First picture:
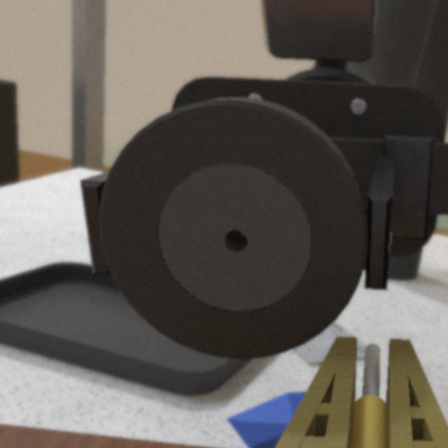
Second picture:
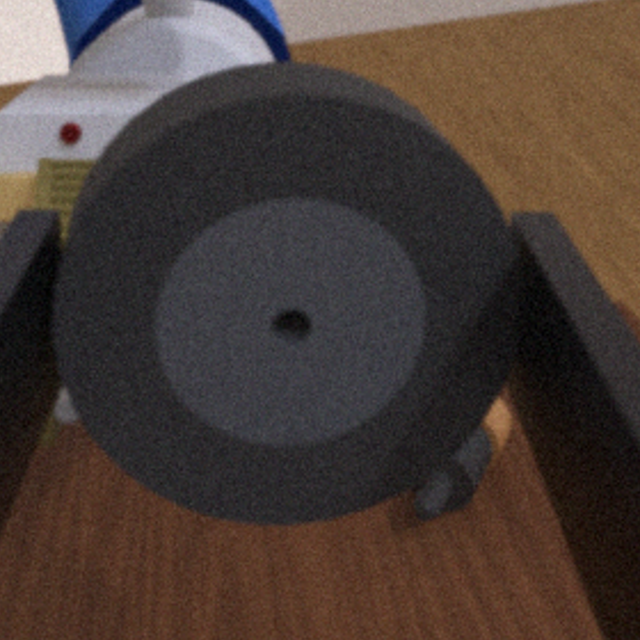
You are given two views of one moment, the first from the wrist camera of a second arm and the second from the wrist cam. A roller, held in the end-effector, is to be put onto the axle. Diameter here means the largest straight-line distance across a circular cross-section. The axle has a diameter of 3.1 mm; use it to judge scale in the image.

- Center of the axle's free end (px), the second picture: (66, 412)
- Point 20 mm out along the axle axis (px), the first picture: (374, 309)
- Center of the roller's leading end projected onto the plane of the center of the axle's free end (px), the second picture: (275, 260)
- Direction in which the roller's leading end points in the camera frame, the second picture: [-0.08, -0.39, 0.92]
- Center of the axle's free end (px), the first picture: (372, 350)

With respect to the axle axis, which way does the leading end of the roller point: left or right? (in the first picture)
Right

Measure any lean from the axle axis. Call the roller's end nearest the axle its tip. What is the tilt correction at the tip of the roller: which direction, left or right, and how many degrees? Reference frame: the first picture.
Left, 4°
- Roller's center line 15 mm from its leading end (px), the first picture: (246, 223)
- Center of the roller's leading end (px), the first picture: (236, 241)
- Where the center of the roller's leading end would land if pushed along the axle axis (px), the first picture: (232, 246)

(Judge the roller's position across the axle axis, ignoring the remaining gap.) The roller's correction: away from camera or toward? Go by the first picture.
Away from the camera.

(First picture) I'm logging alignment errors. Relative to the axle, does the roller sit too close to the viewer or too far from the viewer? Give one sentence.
It sits too close to the viewer.

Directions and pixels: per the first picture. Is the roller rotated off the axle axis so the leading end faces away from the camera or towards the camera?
Towards

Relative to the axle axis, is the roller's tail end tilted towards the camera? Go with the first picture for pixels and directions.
No
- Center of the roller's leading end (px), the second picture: (275, 269)
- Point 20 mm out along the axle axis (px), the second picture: (38, 490)
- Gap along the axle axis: 3.3 mm

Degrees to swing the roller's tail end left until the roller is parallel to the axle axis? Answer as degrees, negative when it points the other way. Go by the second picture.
+6

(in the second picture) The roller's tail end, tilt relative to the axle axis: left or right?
Right

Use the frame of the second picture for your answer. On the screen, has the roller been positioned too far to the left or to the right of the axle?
It has been positioned too far to the right.

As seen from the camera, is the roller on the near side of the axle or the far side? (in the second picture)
near

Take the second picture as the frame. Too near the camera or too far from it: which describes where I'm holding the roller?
Too near the camera.
